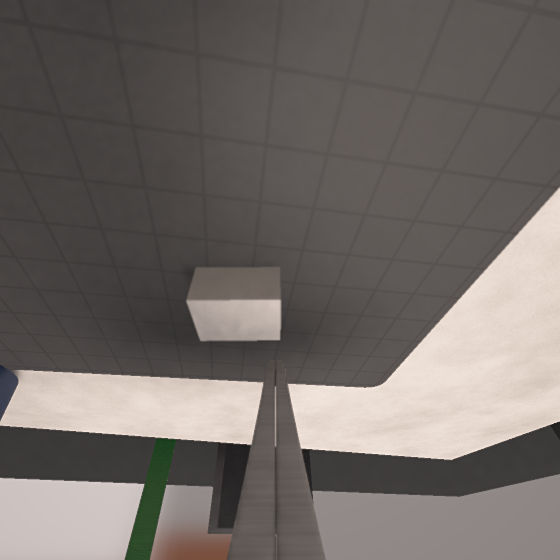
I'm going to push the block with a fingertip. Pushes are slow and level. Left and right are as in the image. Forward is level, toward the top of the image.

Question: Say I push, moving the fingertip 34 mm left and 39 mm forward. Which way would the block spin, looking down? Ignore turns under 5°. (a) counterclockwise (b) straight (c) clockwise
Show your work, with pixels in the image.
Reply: The push goes from [275, 361] to [182, 309].
In the image, it goes mostly left.
The center of mass is at [239, 304]. Projected to the push's height, it's at [238, 310].
The push's line passes below the center of mass.
Pushing left, below the center of mass, turns it clockwise.
Answer: c

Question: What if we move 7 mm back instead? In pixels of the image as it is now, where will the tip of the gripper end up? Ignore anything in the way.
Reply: [275, 368]

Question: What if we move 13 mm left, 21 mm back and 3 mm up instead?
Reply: [249, 387]

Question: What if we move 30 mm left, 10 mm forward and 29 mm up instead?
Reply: [194, 420]

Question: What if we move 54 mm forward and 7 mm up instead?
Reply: [273, 294]

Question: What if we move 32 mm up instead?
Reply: [275, 437]
